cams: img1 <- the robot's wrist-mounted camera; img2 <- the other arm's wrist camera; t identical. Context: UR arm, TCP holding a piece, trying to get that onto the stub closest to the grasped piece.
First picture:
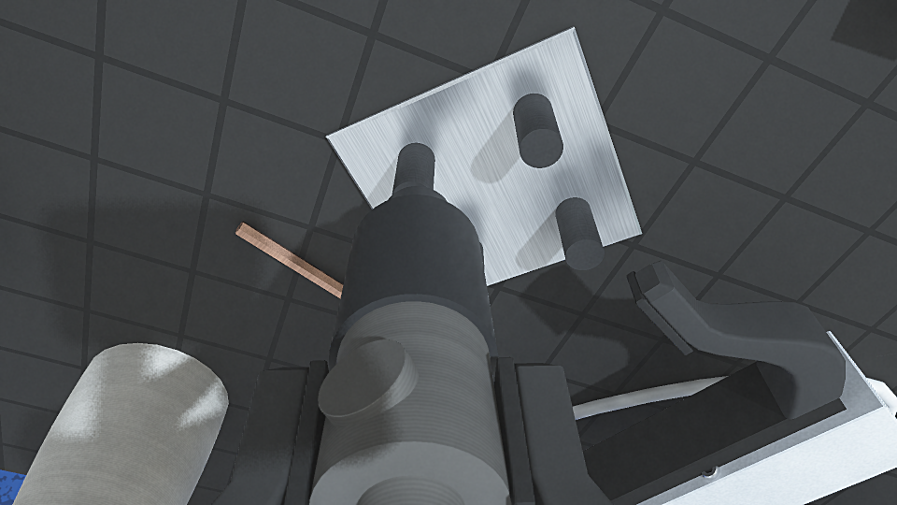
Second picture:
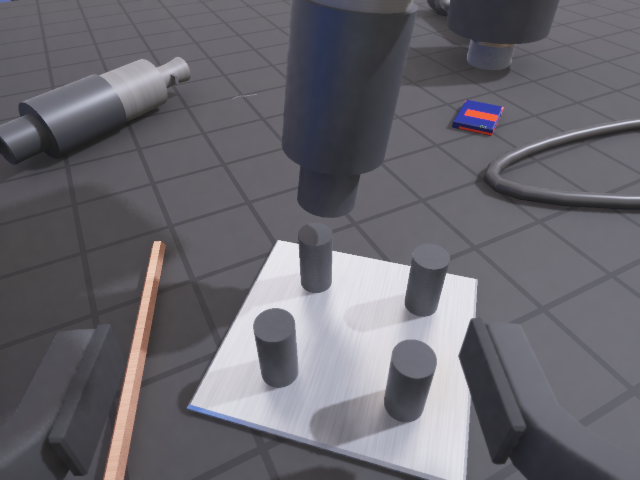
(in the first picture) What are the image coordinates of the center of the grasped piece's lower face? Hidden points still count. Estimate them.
(417, 217)
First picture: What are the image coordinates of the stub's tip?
(412, 199)
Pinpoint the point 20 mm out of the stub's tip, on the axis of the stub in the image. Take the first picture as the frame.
(406, 248)
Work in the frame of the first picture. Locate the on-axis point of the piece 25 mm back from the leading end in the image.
(415, 276)
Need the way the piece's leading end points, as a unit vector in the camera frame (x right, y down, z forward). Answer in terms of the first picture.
[-0.04, -0.50, 0.87]
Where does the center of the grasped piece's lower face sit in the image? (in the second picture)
(325, 201)
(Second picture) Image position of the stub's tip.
(315, 234)
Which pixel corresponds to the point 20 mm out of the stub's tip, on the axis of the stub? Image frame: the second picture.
(314, 176)
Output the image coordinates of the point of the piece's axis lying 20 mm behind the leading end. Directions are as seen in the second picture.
(335, 134)
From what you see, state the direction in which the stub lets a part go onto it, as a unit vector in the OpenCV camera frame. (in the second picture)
[0.01, 0.74, 0.68]
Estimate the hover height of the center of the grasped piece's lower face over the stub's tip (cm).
1.15 cm
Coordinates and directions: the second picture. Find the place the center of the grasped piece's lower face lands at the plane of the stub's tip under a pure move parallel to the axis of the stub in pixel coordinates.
(325, 232)
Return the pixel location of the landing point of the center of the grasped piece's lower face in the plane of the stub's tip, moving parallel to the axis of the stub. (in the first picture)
(419, 191)
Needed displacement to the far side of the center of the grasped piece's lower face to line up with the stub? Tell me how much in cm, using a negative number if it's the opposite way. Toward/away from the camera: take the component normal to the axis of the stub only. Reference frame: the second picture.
-0.05
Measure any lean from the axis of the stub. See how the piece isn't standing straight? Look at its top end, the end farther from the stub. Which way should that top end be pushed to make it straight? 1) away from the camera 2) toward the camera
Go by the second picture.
2
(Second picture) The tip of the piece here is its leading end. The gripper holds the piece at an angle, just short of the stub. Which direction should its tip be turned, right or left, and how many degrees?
Right, 7 degrees
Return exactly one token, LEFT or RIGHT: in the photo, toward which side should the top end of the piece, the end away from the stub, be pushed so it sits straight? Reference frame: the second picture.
LEFT
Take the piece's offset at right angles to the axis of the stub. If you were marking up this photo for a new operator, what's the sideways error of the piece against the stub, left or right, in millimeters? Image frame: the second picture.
Right, 3.1 mm
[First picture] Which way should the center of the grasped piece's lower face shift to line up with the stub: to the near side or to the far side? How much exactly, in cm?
Far side, 0.26 cm
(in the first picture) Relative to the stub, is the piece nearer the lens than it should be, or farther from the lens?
Nearer
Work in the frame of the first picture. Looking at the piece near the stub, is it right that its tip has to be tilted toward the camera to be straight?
Yes
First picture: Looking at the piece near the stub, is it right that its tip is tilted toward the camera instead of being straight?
No
